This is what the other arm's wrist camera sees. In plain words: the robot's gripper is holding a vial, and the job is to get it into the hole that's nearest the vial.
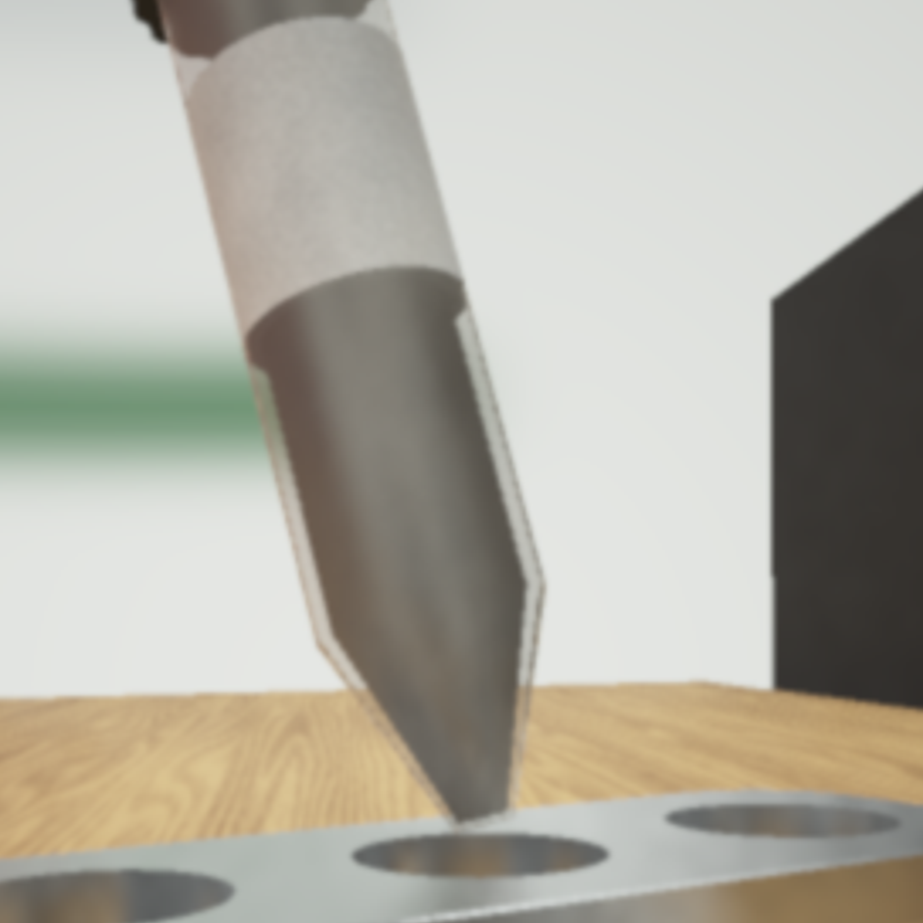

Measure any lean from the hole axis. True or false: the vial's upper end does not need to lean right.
false
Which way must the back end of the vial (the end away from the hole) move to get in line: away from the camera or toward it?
Toward it
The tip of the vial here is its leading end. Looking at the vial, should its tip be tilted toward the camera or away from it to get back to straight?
away
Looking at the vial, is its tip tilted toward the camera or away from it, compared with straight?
toward
